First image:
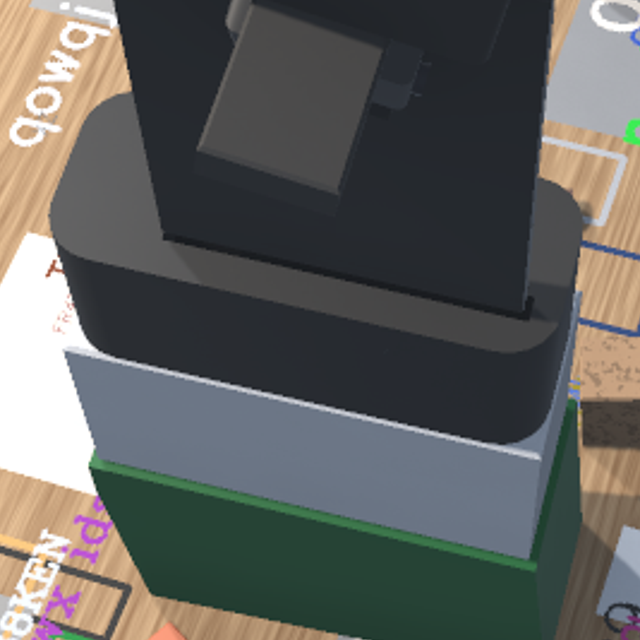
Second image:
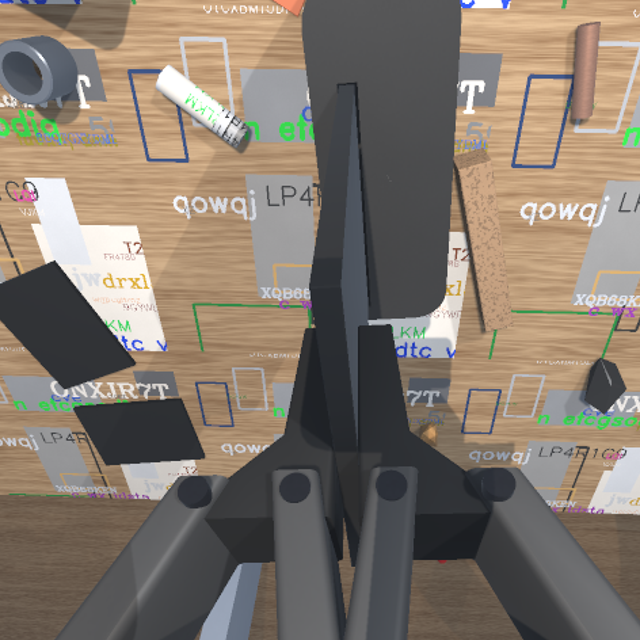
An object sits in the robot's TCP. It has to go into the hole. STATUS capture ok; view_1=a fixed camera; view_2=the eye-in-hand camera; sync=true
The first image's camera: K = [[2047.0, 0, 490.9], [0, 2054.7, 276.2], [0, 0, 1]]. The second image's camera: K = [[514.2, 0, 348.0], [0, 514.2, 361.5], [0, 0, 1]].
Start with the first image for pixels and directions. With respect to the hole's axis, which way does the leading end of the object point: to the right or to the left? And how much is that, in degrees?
0 degrees
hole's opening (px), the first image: x=347, y=268
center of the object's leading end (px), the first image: x=343, y=263
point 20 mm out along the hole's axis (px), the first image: x=343, y=211
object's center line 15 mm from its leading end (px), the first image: x=340, y=221
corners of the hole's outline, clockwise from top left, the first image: x=170, y=215, x=535, y=297, x=528, y=322, x=161, y=239
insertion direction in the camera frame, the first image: [-0.03, 0.49, 0.87]
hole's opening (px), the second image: x=356, y=211
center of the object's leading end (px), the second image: x=355, y=211
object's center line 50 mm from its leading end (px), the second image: x=352, y=310
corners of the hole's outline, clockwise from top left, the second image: x=336, y=83, x=357, y=82, x=370, y=306, x=355, y=307
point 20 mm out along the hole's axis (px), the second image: x=355, y=244
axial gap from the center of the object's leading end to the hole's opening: 1.4 mm
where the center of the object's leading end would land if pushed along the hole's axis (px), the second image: x=355, y=209
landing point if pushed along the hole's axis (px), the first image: x=343, y=267
